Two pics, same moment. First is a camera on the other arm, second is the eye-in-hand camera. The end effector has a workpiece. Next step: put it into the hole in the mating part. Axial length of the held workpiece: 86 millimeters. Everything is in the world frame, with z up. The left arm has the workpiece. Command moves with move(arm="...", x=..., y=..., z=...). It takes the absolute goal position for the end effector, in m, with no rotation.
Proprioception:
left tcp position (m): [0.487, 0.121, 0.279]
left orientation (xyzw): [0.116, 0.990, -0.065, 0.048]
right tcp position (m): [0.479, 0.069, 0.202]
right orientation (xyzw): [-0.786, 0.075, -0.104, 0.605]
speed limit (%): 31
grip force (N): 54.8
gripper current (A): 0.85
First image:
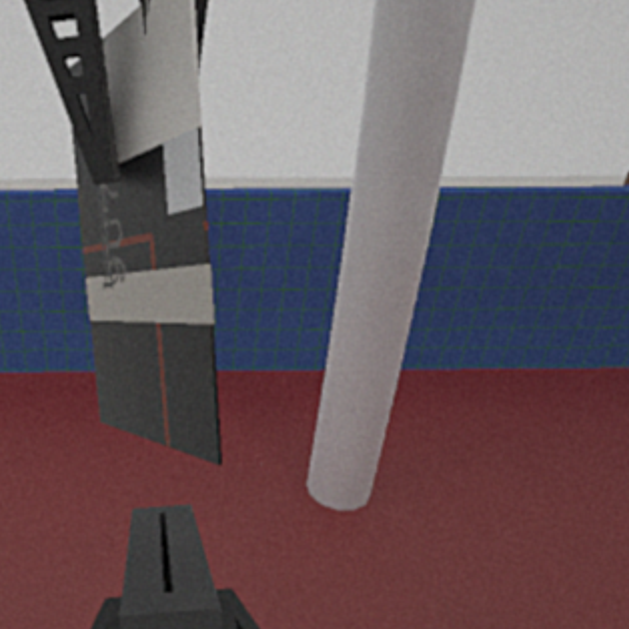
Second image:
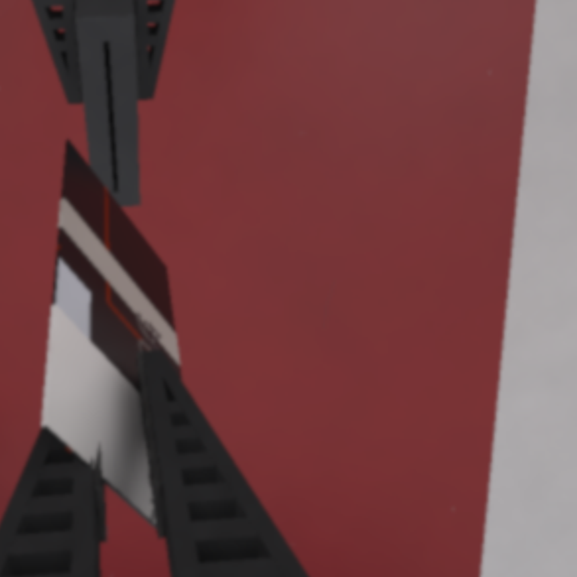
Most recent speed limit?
31%

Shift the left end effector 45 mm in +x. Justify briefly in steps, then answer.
Now at [0.487, 0.121, 0.279]
Move by [0.045, 0.000, 0.000]
x: 0.487 + 0.045 = 0.532
y: 0.121 + 0.000 = 0.121
z: 0.279 + 0.000 = 0.279
So: move(arm="left", x=0.532, y=0.121, z=0.279)
